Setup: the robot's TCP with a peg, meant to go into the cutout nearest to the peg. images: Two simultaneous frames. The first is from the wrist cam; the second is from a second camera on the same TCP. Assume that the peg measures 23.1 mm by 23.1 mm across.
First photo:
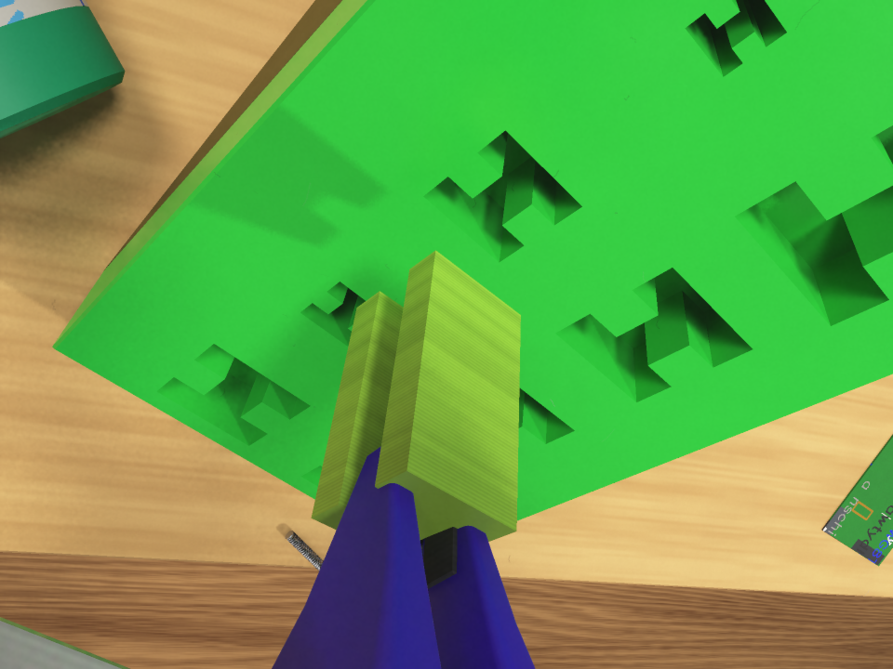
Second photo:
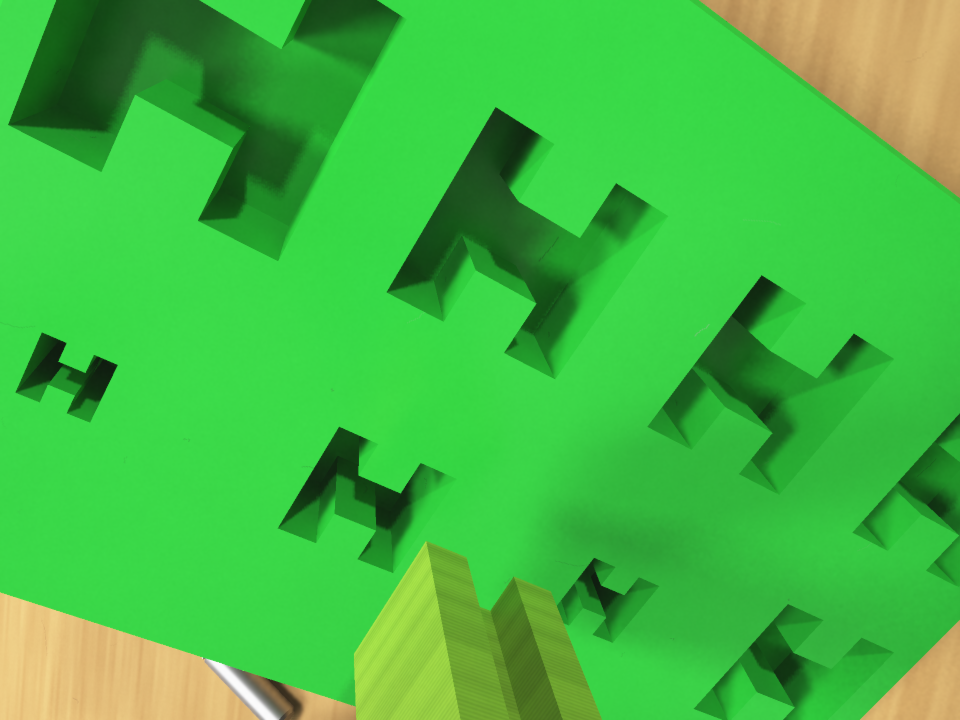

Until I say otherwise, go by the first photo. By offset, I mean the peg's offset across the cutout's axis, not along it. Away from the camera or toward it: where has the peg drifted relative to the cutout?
Away from it
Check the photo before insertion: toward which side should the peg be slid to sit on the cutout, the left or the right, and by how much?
The right, 9.2 mm
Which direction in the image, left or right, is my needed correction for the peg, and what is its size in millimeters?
Right, 9.2 mm
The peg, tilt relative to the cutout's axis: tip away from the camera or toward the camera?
toward
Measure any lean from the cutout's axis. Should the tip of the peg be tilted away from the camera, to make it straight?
Yes
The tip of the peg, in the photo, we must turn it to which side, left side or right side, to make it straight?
right
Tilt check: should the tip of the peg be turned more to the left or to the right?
right
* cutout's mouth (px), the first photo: (502, 201)
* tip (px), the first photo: (438, 311)
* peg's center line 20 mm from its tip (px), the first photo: (428, 392)
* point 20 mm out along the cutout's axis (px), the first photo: (494, 263)
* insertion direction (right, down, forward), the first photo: [0.13, -0.71, 0.69]
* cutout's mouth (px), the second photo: (367, 503)
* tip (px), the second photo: (453, 622)
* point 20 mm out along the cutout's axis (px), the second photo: (368, 578)
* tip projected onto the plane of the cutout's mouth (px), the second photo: (440, 532)
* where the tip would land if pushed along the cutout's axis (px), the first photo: (452, 238)
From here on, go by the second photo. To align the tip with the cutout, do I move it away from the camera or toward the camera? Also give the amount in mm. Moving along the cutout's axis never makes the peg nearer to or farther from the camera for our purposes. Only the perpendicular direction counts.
toward, 8.0 mm
